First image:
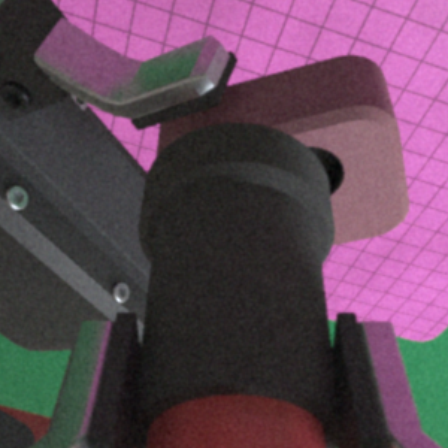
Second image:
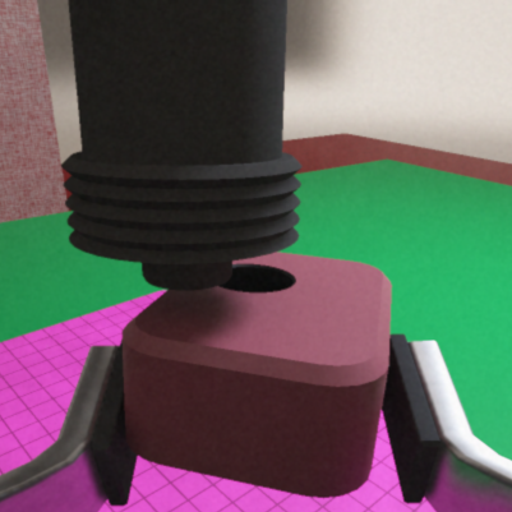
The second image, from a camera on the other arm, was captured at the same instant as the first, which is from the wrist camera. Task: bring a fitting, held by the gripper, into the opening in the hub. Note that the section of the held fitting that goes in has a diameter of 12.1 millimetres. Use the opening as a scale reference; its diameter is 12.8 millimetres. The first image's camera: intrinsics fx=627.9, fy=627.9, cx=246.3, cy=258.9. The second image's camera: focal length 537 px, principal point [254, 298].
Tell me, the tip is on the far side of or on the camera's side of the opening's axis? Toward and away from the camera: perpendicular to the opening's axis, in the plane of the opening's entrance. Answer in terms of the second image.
camera's side
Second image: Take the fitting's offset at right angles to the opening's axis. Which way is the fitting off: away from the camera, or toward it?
toward
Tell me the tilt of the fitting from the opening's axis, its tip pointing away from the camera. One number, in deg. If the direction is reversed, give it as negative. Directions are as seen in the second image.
-1
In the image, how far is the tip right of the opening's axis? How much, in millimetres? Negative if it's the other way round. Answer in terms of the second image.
-9
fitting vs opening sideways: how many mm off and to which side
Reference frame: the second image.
9 mm, left
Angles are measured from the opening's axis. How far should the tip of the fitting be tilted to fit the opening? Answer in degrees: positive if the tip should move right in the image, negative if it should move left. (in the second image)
-2°
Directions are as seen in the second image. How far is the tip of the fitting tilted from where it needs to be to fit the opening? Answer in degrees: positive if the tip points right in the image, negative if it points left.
+2°
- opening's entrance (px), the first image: [305, 176]
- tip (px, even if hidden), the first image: [237, 174]
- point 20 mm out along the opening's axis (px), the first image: [315, 266]
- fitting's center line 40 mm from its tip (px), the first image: [236, 384]
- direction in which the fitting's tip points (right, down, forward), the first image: [-0.01, -0.74, 0.67]
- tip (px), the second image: [187, 276]
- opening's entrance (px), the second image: [251, 277]
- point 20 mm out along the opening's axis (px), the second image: [259, 140]
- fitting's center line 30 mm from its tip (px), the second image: [181, 30]
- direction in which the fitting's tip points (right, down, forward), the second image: [-0.02, 0.94, 0.35]
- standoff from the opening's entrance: 3 mm
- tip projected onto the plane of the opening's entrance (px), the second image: [187, 293]
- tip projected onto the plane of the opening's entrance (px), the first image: [236, 163]
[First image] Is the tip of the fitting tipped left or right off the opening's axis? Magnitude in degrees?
0°
